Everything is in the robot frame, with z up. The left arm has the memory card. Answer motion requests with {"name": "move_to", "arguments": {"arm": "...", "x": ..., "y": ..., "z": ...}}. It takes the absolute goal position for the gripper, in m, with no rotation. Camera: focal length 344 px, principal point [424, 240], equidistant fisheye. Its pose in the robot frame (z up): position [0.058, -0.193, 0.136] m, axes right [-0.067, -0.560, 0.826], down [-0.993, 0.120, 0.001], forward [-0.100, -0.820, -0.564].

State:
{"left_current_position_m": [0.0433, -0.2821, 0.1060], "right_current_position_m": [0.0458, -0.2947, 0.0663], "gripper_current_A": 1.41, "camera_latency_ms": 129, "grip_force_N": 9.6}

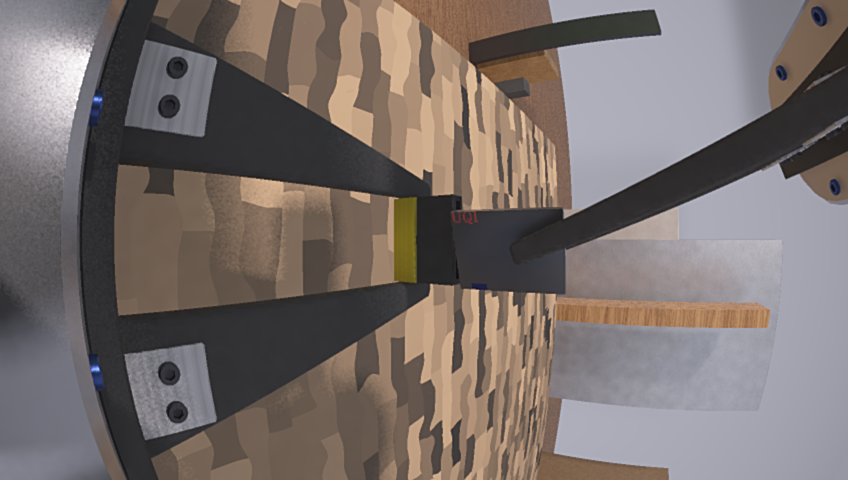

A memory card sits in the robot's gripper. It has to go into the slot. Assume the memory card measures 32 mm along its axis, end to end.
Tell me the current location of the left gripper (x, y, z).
[0.0433, -0.2821, 0.1060]
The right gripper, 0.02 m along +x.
{"name": "move_to", "arguments": {"arm": "right", "x": 0.0658, "y": -0.2947, "z": 0.0663}}
